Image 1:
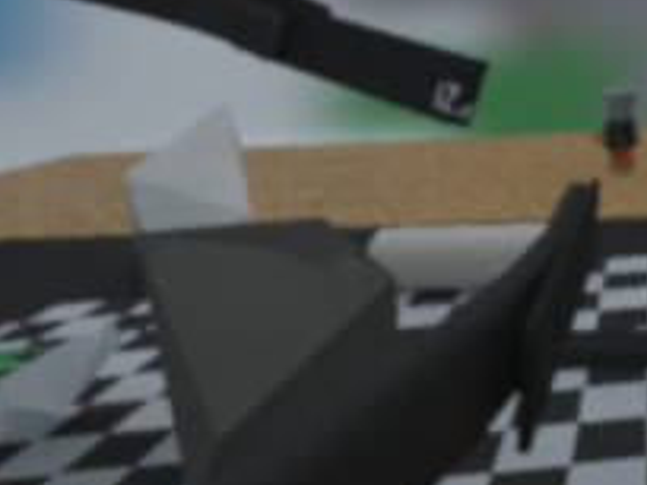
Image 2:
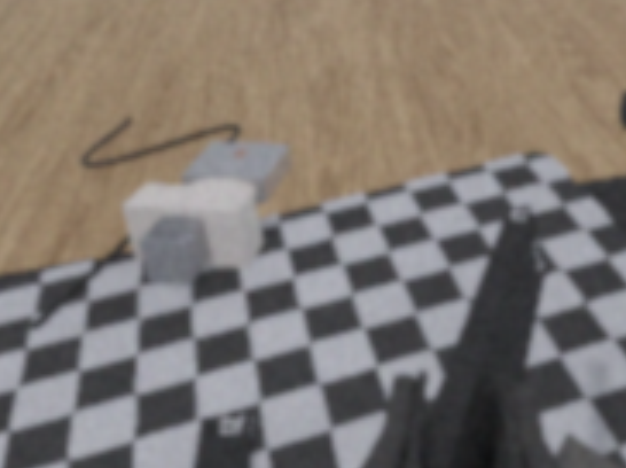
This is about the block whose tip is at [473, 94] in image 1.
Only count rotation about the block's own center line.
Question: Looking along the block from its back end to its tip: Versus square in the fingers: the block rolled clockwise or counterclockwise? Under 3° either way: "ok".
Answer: Counterclockwise
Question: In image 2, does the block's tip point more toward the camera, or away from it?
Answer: Away
